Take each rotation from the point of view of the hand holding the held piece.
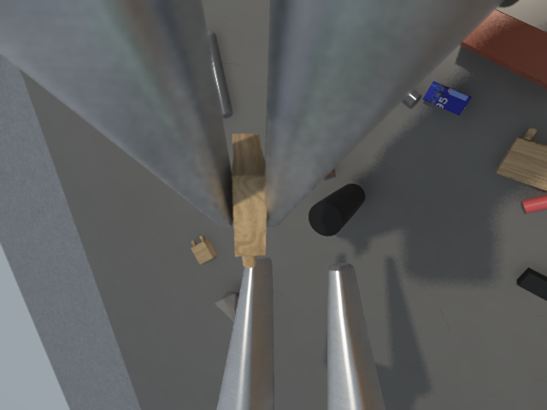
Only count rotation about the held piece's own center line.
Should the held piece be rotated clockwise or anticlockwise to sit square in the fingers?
clockwise

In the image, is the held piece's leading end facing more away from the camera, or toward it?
away

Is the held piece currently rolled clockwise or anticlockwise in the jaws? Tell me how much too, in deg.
anticlockwise, 4 degrees
